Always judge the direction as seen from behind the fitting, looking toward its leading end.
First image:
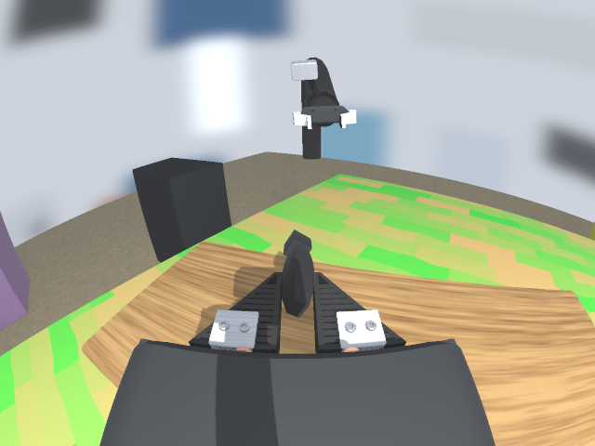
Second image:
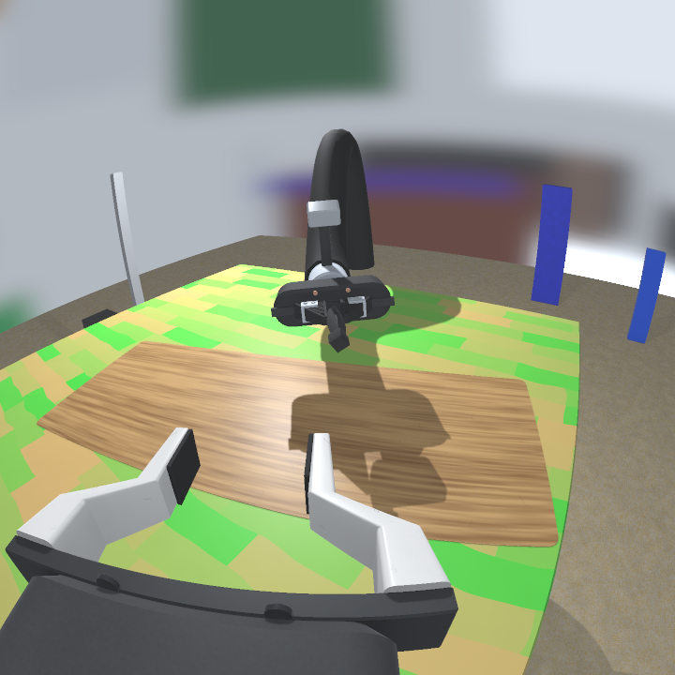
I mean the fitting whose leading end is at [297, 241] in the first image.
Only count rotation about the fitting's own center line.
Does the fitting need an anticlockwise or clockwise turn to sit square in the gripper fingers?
Anticlockwise

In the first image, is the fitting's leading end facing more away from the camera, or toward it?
Away

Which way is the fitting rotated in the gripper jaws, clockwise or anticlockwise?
Clockwise
